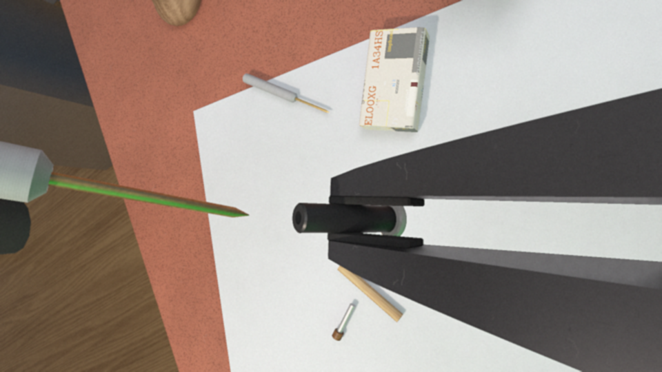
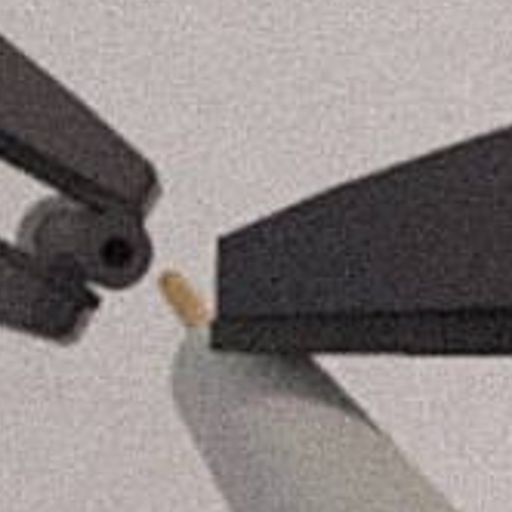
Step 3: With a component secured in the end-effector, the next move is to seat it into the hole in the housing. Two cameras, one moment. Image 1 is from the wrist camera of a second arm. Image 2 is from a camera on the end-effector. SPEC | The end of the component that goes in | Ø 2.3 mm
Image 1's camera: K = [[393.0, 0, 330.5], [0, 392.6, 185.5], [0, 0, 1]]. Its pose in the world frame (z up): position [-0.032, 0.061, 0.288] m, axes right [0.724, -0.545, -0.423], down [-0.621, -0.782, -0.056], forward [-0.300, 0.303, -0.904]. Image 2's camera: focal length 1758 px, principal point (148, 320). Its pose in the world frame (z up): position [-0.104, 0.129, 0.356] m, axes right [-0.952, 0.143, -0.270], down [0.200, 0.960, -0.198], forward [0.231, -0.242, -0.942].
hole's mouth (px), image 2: (117, 252)
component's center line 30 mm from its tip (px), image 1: (84, 185)
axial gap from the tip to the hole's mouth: 10.4 mm
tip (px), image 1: (249, 215)
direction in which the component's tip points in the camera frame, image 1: [0.81, 0.21, 0.55]

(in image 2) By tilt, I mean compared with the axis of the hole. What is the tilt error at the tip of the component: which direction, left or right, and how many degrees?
Right, 6°

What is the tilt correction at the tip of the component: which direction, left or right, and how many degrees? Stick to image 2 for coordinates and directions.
Left, 6°

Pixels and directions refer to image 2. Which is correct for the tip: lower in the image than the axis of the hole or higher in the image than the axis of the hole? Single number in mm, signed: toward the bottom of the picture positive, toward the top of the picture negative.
1.5

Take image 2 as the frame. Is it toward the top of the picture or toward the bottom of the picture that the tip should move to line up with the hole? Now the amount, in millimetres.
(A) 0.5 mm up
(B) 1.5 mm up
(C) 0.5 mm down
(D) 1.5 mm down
B
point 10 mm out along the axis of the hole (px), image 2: (142, 258)
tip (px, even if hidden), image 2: (165, 275)
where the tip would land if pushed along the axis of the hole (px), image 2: (138, 269)

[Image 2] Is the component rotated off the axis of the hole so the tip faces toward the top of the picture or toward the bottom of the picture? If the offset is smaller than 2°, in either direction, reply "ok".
up

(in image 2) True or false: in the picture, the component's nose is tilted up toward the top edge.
True
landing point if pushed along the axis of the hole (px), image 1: (293, 215)
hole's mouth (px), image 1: (298, 217)
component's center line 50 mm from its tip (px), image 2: (277, 433)

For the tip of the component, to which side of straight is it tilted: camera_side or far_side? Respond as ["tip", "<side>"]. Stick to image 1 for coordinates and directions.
["tip", "far_side"]

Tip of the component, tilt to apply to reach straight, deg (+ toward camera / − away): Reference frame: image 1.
3°
